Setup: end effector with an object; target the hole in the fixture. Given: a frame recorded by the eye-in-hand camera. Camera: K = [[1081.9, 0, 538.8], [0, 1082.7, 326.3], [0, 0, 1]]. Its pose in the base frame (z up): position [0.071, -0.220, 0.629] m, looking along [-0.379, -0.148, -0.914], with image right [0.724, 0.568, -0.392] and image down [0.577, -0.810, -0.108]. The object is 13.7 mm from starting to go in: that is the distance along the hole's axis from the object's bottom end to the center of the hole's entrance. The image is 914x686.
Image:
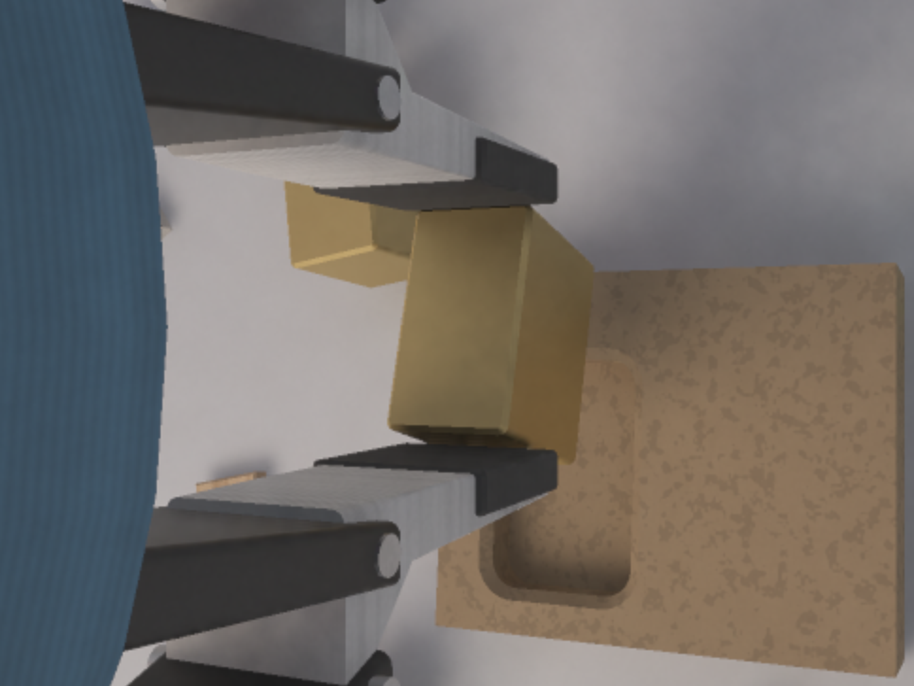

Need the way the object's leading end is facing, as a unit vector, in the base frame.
[0.10, -0.13, -0.99]
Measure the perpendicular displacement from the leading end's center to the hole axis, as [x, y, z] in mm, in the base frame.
[11.5, -15.8, 0.0]
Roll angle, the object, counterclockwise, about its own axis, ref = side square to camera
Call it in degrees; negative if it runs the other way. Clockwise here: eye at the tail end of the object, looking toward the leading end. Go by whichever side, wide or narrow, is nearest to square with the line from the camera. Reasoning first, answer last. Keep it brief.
Across its leading end, its midline runs from [521, 458] to [543, 269]
Square to the camera, that would run from [480, 444] to [584, 279]
So it's rolled about 28° counterclockwise
Final answer: 28
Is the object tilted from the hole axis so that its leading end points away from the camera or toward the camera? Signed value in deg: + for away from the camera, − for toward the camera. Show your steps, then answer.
Leading end at [532, 361]
20 mm back along its center line: [483, 330]
If it were straight, that would be at [481, 351]
The difference has a component of 0.9 px away from the camera
At about 5.76 px/mm, that's 0.9 / 5.76 = 0.2 mm
Its tail end leans asin(0.2 / 20) = 1° that way, so its leading end points toward the camera
Final answer: -1
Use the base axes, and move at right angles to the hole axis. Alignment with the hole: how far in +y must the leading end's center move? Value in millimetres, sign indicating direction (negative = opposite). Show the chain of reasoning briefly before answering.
Move down in the image ≈ 19.5 mm, along [0.55, -0.83, 0.00]
Move away from the camera ≈ -0.9 mm, along [-0.83, -0.55, 0.00]
y: 19.5 × -0.83 + -0.9 × -0.55 = -15.7 mm
Final answer: -15.7
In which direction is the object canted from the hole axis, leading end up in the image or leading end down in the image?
down
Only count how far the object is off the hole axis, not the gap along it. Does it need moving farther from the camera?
No.
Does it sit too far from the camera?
Yes.
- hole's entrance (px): [558, 474]
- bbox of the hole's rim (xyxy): [487, 358, 632, 600]
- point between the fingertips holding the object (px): [478, 326]
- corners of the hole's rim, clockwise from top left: [495, 358], [632, 359], [626, 600], [487, 586]
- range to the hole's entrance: 19.9 cm
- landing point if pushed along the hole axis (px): [562, 367]
